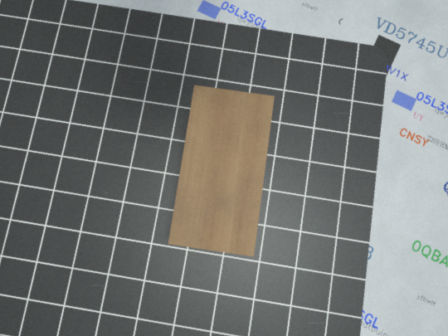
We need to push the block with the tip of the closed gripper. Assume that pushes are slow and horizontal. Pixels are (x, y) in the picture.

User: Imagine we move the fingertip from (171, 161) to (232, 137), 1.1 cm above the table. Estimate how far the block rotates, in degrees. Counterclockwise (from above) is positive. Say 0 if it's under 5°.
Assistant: -35
